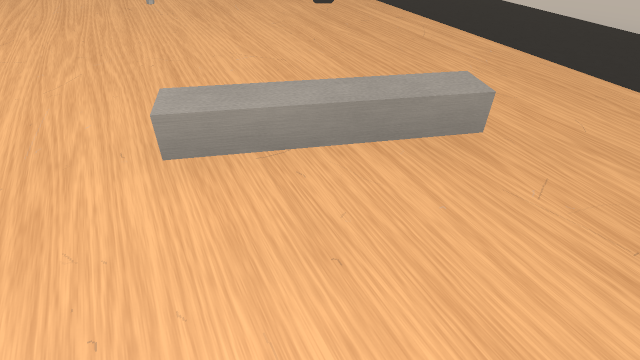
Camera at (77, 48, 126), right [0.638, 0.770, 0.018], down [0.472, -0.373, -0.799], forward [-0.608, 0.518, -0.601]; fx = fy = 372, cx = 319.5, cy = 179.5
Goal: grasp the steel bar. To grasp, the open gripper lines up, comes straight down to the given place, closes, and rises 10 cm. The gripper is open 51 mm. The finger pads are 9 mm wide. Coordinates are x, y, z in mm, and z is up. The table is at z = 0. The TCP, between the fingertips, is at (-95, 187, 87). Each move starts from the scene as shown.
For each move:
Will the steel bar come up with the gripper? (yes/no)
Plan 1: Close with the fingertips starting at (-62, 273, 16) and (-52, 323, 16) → no
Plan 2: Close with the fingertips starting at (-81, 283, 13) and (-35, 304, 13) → no
